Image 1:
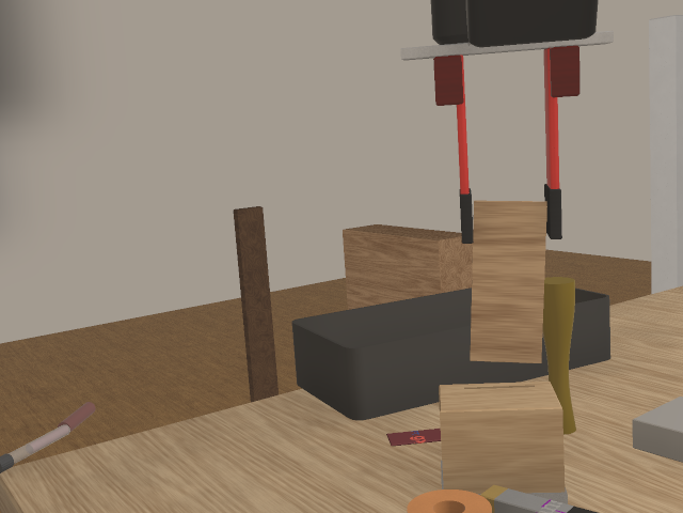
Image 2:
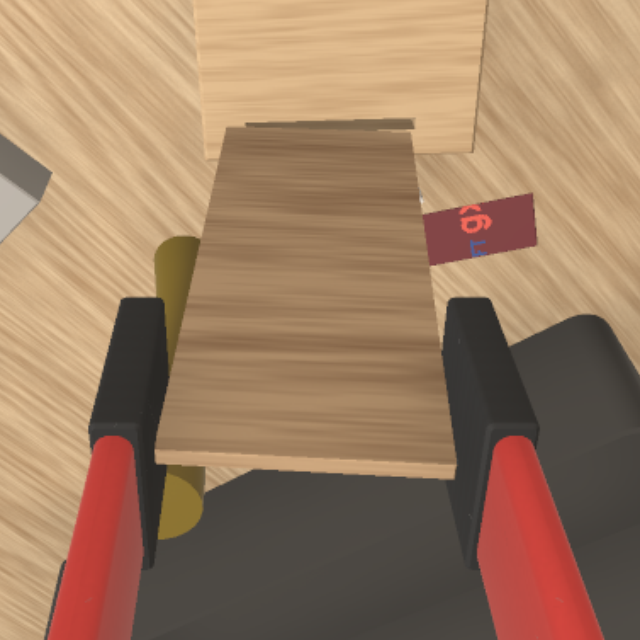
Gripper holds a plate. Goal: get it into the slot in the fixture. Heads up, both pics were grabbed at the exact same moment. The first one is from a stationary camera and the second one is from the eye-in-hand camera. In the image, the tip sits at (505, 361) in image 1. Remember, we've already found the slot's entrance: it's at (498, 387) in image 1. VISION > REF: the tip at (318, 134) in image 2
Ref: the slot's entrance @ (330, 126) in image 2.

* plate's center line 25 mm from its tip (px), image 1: (506, 319)
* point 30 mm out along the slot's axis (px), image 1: (496, 338)
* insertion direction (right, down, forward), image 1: [0.07, 0.99, 0.16]
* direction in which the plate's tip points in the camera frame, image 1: [0.00, 0.99, 0.14]
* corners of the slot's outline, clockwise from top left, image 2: (245, 122), (415, 117), (414, 129), (246, 134)
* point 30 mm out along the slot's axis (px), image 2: (338, 188)
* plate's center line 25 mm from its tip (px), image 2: (315, 194)
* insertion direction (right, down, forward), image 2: [0.00, -0.53, 0.85]
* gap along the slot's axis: 0.0175 m
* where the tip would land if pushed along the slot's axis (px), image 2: (314, 101)
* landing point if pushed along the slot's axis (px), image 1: (506, 390)
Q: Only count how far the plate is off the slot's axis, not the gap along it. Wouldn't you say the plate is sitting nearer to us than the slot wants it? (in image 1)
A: Yes
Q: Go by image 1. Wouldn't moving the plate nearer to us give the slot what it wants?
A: No
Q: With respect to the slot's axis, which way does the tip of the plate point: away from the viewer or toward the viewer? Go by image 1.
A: toward
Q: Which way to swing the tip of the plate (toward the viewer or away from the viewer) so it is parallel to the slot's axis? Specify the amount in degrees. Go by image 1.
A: 2° away
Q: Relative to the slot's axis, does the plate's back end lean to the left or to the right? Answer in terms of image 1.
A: right
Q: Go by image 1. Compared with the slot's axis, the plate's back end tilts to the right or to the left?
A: right
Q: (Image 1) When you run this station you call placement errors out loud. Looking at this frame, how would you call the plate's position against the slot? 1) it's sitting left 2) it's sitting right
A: 2
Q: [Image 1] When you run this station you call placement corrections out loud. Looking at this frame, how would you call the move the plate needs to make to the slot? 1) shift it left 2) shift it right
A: 1
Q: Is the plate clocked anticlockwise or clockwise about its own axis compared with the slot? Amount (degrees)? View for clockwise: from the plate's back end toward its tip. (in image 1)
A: 2° clockwise
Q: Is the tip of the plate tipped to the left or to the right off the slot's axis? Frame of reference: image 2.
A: right
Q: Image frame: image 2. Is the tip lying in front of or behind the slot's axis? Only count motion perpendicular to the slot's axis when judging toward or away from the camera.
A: in front
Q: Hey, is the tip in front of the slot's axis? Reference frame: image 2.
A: yes
